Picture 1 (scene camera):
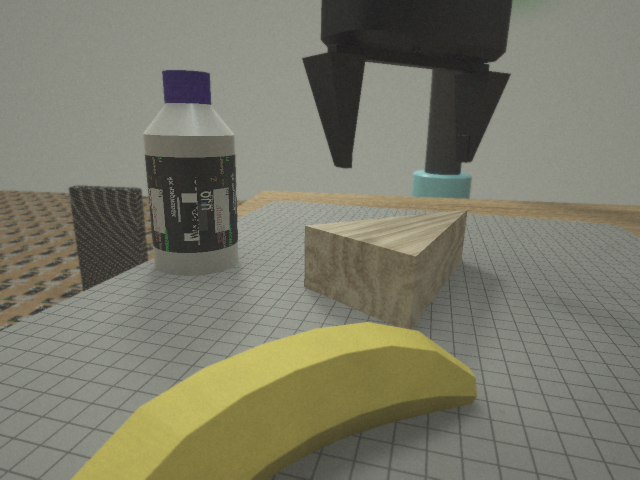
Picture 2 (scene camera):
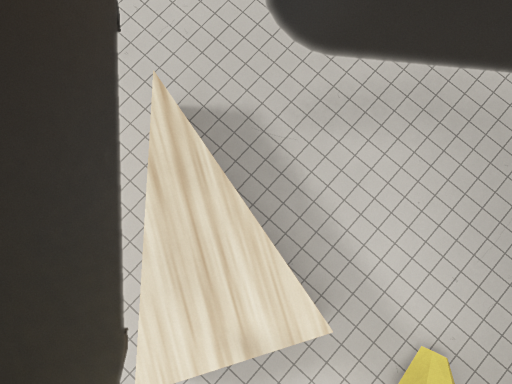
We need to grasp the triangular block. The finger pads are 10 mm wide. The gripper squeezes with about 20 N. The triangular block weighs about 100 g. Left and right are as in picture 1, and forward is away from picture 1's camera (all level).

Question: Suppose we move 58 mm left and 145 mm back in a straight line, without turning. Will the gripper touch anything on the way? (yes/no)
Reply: no
